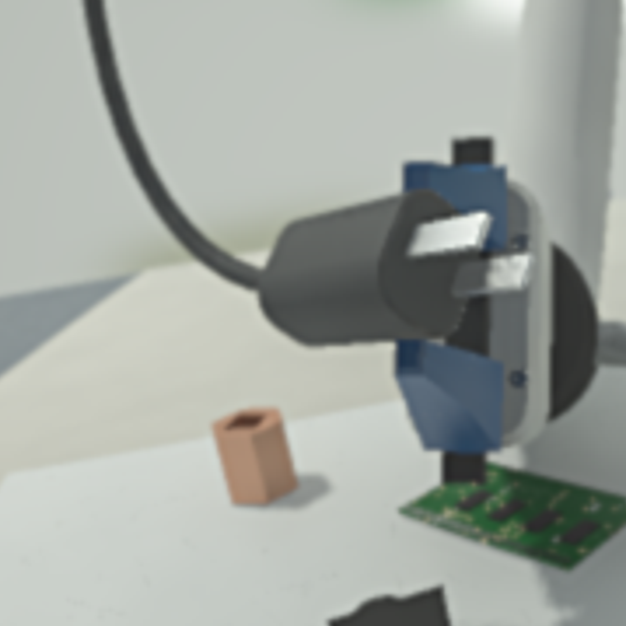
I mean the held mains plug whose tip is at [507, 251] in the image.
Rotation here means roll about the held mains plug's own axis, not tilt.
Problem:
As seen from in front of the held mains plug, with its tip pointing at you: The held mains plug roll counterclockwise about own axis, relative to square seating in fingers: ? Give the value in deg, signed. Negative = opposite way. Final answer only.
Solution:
-23.2
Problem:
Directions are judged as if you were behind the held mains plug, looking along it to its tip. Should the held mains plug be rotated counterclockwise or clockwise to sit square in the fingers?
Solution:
clockwise
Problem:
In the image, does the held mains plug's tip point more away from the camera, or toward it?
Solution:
toward
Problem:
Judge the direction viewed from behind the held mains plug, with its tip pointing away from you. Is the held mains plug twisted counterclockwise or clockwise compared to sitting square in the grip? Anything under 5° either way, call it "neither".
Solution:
counterclockwise
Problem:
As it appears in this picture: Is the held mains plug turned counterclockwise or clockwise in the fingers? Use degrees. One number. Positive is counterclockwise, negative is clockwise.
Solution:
-23.2
